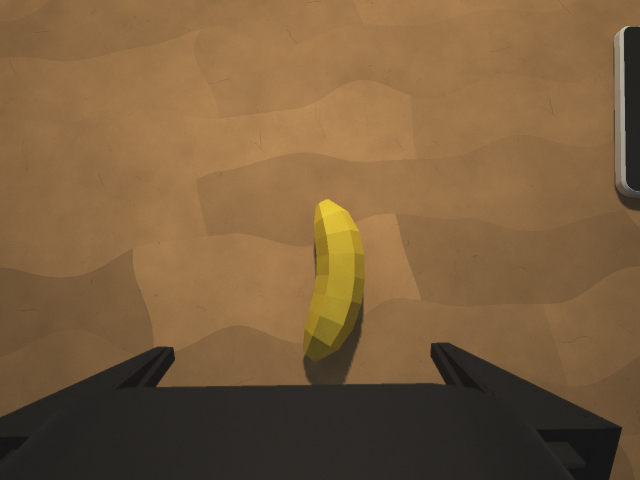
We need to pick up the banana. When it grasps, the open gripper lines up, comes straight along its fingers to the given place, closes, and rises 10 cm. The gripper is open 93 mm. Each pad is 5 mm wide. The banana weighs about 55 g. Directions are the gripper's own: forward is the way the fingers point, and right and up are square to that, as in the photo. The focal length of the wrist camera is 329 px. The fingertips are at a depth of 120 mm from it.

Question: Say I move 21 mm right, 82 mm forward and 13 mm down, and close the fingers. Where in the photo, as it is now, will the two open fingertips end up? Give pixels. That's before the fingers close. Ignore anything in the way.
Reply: (268, 294) and (419, 292)

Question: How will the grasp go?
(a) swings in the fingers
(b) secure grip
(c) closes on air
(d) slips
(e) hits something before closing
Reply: c
